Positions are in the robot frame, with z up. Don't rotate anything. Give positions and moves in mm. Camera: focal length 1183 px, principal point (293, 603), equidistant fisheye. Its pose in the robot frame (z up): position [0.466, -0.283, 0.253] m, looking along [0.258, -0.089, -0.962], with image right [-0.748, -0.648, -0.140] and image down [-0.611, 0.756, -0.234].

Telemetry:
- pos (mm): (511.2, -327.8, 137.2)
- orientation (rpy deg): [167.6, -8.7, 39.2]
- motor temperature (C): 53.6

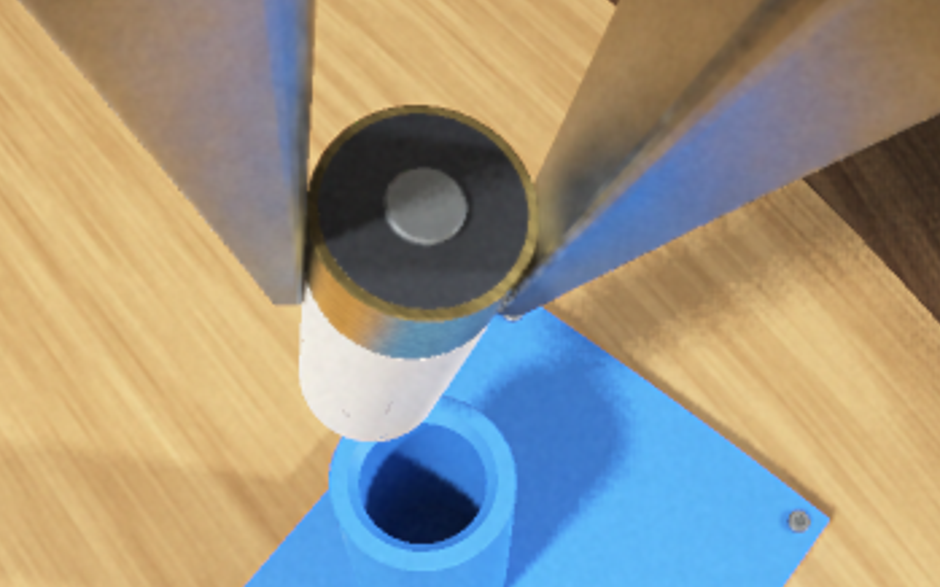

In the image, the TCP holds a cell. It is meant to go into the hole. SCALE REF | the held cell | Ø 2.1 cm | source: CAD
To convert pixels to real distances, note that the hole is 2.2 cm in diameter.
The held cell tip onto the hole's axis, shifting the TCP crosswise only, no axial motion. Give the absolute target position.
(502.9, -327.5, 137.2)
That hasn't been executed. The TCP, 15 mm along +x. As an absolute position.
(526.2, -327.8, 137.2)
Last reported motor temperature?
53.6 C
